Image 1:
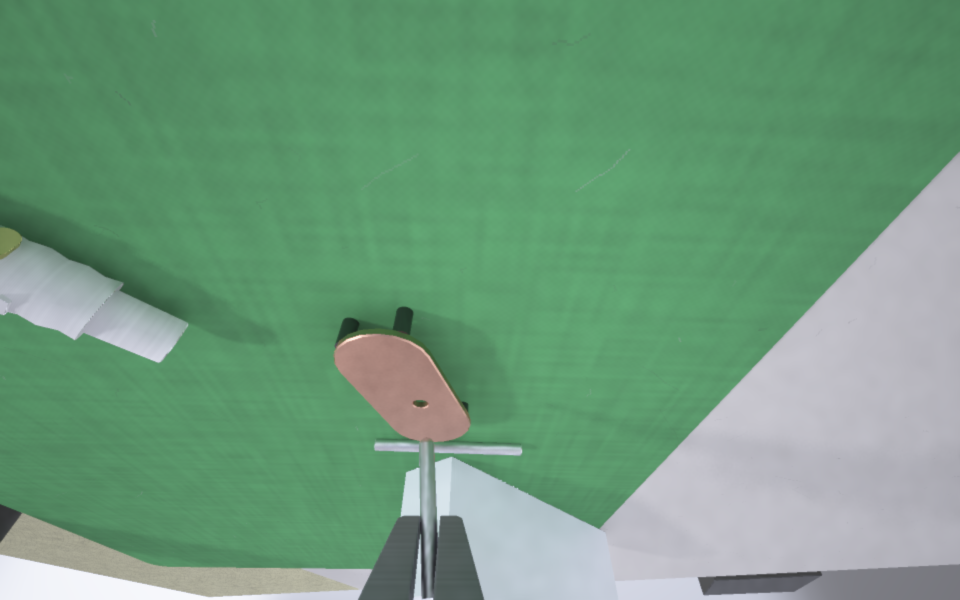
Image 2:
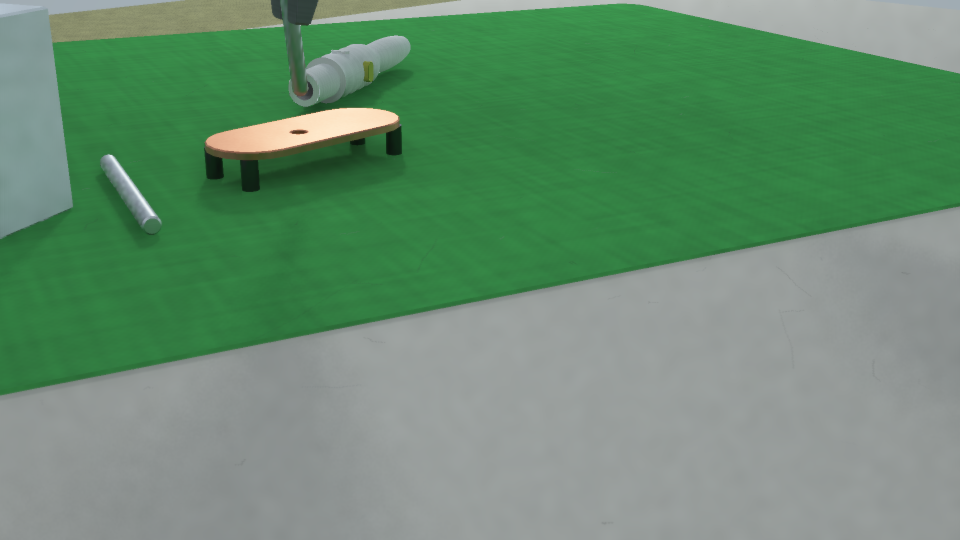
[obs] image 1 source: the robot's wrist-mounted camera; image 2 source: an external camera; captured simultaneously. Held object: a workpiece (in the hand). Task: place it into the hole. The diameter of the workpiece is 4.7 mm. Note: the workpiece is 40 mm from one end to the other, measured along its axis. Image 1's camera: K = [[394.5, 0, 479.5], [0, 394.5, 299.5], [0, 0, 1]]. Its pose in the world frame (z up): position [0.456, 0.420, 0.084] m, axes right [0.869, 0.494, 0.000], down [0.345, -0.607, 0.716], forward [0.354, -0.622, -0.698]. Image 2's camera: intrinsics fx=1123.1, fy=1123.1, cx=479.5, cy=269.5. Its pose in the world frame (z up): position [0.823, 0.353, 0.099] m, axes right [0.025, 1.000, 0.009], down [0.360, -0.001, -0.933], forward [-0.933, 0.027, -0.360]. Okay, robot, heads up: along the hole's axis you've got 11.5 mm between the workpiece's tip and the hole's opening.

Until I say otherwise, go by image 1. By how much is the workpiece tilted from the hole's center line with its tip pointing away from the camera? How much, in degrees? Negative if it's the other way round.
-6

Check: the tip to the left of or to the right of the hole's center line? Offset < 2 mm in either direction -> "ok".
right

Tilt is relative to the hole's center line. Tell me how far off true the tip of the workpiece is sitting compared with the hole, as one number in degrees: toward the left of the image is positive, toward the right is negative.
7°

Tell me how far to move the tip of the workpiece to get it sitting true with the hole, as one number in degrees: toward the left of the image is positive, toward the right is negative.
-7°
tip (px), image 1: (426, 437)
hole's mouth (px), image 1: (420, 404)
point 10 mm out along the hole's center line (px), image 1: (417, 433)
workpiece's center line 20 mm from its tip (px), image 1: (428, 509)
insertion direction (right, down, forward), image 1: [0.00, -0.72, 0.70]
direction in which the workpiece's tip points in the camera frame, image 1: [-0.11, -0.80, 0.60]
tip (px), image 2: (301, 95)
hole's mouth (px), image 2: (298, 131)
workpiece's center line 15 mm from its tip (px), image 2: (294, 45)
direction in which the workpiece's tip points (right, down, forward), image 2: [0.05, 0.86, 0.50]
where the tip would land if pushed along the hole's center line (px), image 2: (303, 134)
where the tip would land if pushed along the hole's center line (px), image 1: (429, 404)
